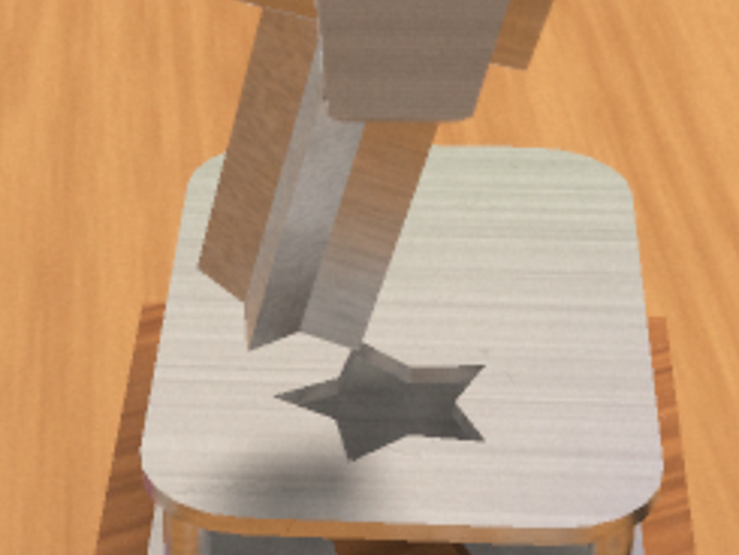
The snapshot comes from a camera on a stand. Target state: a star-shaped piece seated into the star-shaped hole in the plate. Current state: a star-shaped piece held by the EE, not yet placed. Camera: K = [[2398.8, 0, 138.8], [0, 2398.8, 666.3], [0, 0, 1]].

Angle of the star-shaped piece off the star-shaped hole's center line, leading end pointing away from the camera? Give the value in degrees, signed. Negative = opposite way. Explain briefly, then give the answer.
If it were straight, the star-shaped piece would be seen about 59° from end-on
It's seen about 42° from end-on
Its top leans 59 - 42 = 17° closer to the camera, so its leading end points farther from the camera
=> 17
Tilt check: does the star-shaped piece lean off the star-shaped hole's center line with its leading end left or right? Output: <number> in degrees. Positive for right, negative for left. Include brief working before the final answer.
Leading end at (288, 297)
20 mm back along its center line: (326, 172)
If it were straight, that would be at (289, 133)
The difference has a component of 38.3 px right
At about 9.56 px/mm, that's 38.3 / 9.56 = 4.0 mm
Its top leans asin(4.0 / 20) = 12° that way, so its leading end points left
=> -12
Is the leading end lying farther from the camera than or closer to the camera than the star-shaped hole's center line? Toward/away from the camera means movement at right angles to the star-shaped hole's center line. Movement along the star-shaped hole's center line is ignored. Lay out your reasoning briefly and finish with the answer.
Leading end at (288, 297), star-shaped hole at (389, 399)
Gap along the axis ≈ 11.4 mm
Pushed straight in, it lands at (287, 384)
Its miss has a component of 13.3 px farther from the camera
Scale that way ≈ 4.85 px/mm
Offset = 13.3 / 4.85 = 2.7 mm
=> farther
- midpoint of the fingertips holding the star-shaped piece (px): (377, 20)
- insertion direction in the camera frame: [0.03, 0.77, 0.64]
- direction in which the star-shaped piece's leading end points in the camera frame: [-0.15, 0.52, 0.84]
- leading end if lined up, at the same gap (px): (393, 312)
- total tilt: 21°
